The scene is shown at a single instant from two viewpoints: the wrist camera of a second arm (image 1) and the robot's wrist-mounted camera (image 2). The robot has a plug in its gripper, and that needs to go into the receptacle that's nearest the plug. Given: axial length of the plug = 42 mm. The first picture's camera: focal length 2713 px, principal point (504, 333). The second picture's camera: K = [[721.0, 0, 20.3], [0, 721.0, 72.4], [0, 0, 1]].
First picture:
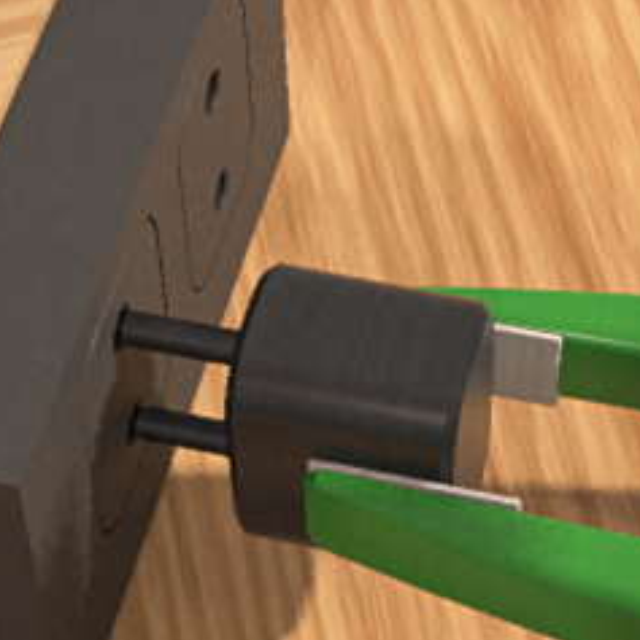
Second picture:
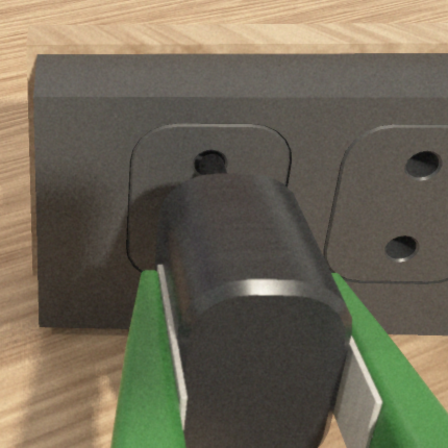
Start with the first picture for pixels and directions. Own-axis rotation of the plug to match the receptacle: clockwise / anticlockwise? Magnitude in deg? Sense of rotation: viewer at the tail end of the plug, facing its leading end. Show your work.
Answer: Across its leading end, its midline runs from (124, 388) to (135, 361)
Matched to the receptacle, that would run from (124, 388) to (135, 361)
So it's rolled about 0°
Final answer: 0°
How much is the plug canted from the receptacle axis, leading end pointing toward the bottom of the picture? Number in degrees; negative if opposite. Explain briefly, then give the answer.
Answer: Leading end at (130, 375)
30 mm back along its center line: (375, 423)
If it were straight, that would be at (375, 422)
The difference has a component of 0.3 px toward the bottom of the picture
At about 8.5 px/mm, that's 0.3 / 8.5 = 0.0 mm
Its tail end leans asin(0.0 / 30) = 0° that way
Final answer: 0
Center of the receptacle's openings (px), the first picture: (128, 377)
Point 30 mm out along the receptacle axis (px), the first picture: (374, 425)
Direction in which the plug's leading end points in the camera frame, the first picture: [-0.98, -0.19, 0.12]
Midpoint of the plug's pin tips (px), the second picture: (206, 205)
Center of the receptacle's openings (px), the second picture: (205, 206)
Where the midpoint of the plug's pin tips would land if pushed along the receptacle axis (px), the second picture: (206, 204)
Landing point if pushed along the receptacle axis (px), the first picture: (128, 374)
